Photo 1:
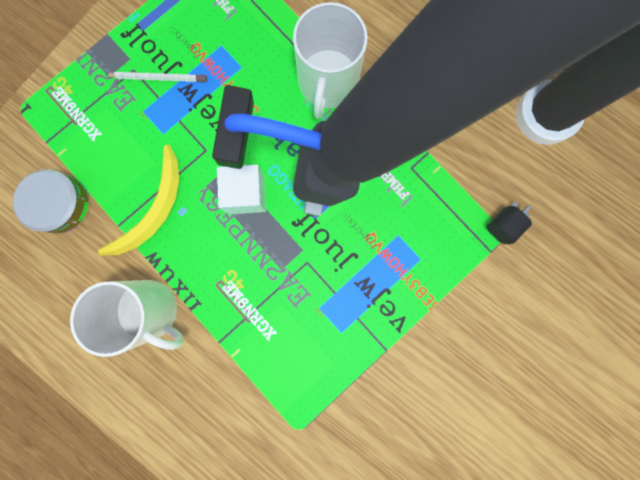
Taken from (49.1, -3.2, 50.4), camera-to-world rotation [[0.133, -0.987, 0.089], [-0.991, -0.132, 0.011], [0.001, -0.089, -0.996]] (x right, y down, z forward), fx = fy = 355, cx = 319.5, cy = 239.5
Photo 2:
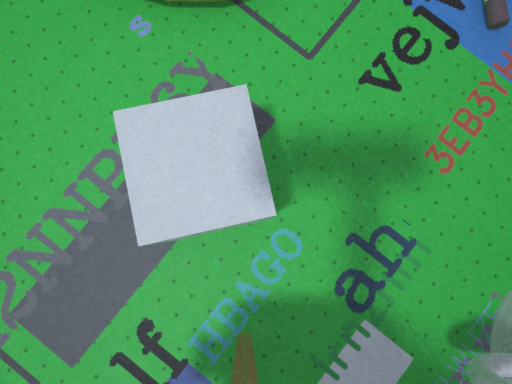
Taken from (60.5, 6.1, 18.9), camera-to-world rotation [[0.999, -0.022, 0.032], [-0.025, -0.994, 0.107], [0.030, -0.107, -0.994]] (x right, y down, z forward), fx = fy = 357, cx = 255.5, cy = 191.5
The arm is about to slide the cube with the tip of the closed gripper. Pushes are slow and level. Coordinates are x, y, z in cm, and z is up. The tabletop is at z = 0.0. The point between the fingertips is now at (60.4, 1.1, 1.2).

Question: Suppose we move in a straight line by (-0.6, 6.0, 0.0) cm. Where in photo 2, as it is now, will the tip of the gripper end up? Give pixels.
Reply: (230, 210)

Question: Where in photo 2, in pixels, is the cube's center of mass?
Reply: (202, 173)

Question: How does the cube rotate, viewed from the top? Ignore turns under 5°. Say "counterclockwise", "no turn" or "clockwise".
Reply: counterclockwise

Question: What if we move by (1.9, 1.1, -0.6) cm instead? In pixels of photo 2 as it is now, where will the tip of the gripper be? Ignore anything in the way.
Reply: (283, 308)
